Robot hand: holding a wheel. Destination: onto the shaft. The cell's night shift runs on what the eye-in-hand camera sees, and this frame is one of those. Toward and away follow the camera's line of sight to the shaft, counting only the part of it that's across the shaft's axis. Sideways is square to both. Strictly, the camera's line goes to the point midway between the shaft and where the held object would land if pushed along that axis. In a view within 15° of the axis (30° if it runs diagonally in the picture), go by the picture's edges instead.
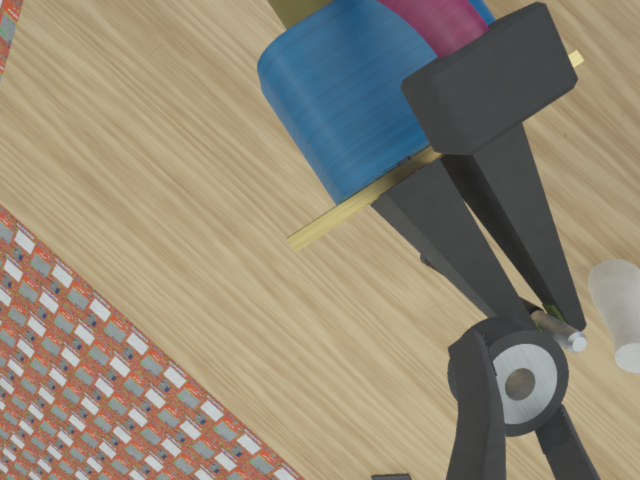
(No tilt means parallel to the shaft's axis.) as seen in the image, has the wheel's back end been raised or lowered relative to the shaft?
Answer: it's been raised.
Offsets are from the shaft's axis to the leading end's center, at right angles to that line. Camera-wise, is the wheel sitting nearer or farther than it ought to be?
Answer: nearer
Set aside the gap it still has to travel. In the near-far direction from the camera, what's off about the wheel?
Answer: It's too near the camera.
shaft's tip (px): [579, 344]
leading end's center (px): [493, 365]
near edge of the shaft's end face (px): [574, 340]
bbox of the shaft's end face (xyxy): [572, 337, 586, 351]
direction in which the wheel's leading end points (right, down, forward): [-0.23, -0.15, 0.96]
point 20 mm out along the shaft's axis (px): [624, 370]
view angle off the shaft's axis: 45°
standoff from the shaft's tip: 1.0 mm
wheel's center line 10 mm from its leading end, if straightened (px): [510, 379]
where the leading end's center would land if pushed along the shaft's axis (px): [491, 363]
